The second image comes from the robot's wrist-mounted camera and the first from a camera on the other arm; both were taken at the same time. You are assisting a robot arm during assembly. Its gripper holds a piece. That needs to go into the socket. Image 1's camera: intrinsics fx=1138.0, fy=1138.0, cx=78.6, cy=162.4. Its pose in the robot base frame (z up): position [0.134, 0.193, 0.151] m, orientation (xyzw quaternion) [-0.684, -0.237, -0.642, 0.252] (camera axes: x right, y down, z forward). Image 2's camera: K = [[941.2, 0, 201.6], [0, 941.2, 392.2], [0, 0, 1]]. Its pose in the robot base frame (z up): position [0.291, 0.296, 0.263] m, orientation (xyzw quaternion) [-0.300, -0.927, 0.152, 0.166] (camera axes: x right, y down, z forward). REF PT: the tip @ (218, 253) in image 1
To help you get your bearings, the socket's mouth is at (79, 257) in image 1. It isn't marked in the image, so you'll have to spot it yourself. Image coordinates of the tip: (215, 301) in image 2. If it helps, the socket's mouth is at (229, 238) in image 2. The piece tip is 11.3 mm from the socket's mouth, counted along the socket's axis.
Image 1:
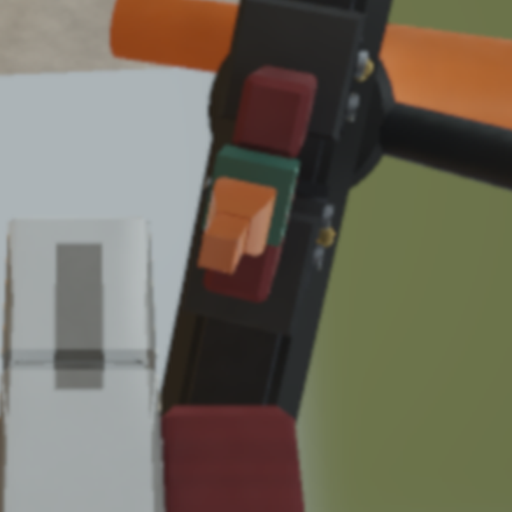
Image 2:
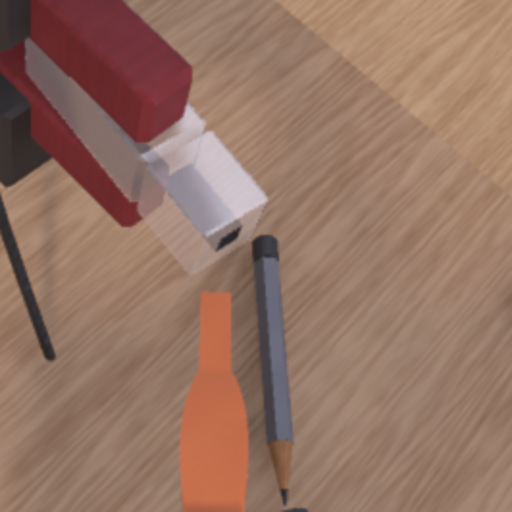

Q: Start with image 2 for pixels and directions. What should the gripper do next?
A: Swing the piece's rear end 28.2° to the right and 34.3° further from the camera, pivoting on its tip. Turn it 5.2° clockwise, as seen from its rear end. Shift the piece 6.8 mm to the right and 20.3 mm further from the camera. Then push it straight in.
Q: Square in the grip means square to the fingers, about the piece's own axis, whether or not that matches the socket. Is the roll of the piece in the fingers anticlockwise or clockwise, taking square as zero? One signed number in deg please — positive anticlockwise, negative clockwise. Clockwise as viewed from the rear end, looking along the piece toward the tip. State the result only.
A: 0.0
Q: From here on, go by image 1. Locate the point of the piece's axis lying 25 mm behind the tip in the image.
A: (241, 213)
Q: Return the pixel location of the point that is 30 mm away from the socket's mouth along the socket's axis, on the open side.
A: (79, 35)
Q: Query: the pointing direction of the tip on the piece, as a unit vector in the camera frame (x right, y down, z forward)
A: [-0.24, 0.14, -0.96]
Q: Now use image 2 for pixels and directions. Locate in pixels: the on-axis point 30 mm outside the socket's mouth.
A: (356, 393)
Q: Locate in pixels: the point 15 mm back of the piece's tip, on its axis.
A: (214, 398)
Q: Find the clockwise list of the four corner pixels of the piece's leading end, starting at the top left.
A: (200, 291), (231, 291), (230, 311), (201, 310)
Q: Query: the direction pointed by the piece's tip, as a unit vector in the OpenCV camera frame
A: [0.02, -0.82, 0.57]
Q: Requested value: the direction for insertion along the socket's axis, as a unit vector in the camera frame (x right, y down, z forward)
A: [-0.61, -0.77, 0.18]
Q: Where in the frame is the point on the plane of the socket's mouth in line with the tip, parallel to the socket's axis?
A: (162, 235)
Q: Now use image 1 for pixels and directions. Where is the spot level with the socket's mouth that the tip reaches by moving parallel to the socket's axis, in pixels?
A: (226, 342)
